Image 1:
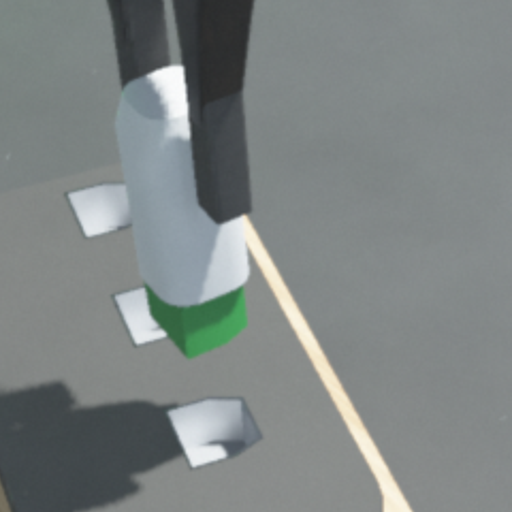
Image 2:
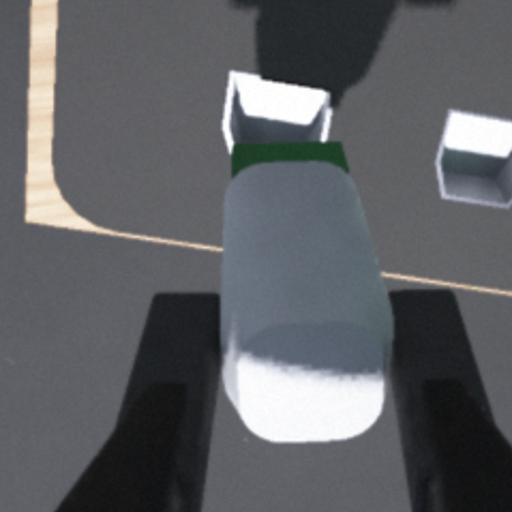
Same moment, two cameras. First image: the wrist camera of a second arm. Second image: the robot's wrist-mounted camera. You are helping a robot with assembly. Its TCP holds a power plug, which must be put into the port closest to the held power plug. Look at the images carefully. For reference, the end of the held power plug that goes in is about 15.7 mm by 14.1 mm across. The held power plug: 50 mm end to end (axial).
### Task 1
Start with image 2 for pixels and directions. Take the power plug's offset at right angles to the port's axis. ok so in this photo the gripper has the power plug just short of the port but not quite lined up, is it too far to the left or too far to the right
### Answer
too far to the right
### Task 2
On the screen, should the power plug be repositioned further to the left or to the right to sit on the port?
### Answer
It should be repositioned further to the left.
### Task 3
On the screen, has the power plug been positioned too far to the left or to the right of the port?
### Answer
It has been positioned too far to the right.
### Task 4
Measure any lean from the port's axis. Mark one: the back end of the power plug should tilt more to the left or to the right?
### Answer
left
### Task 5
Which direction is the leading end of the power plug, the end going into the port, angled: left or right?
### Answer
left
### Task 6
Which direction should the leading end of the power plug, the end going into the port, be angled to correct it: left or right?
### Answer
right
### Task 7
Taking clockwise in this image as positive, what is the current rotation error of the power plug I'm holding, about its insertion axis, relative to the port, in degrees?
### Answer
-10°
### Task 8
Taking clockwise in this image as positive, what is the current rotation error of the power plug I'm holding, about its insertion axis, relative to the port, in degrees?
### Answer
-10°
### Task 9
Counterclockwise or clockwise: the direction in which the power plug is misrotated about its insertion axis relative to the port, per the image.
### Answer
counterclockwise
